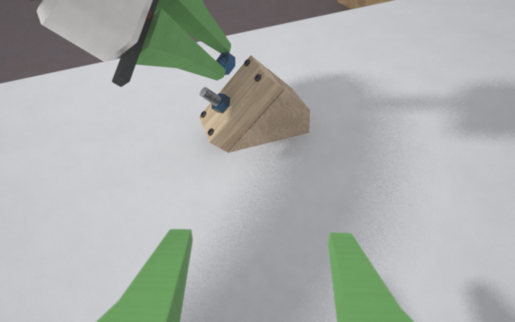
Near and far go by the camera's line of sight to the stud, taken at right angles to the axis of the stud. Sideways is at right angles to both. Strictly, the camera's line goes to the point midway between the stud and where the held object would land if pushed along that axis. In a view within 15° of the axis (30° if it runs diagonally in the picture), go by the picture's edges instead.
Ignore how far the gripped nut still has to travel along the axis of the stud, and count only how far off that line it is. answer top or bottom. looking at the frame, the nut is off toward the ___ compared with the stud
top

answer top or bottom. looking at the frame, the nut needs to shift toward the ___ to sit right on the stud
bottom

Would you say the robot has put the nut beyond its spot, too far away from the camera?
No

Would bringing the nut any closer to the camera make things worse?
Yes

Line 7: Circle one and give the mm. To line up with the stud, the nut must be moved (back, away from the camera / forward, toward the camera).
Back, away from the camera, 15.7 mm

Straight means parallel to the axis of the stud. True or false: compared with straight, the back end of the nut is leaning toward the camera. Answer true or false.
true

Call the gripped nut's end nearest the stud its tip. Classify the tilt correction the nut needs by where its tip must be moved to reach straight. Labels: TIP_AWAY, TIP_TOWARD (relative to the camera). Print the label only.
TIP_TOWARD

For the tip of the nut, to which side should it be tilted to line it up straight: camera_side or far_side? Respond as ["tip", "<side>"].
["tip", "camera_side"]
